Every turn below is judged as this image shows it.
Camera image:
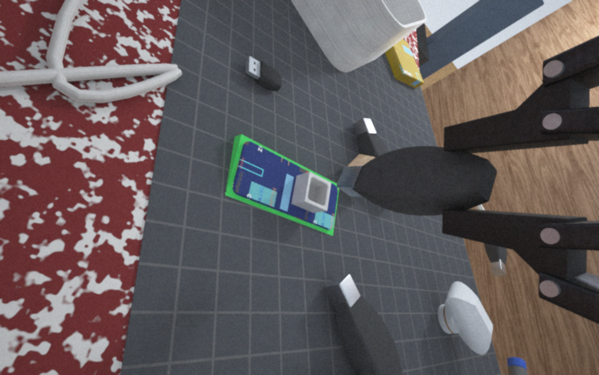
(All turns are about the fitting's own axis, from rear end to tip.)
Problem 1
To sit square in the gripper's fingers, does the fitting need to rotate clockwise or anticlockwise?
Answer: Anticlockwise
